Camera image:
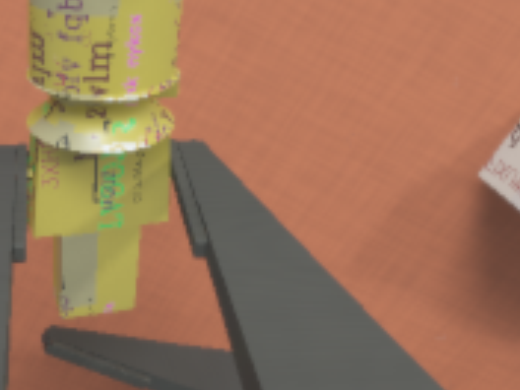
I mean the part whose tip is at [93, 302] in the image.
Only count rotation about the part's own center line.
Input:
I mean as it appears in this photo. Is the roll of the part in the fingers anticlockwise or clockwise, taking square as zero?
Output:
anticlockwise
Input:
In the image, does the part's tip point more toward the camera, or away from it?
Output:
away
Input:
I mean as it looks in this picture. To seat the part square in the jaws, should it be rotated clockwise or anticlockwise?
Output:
clockwise
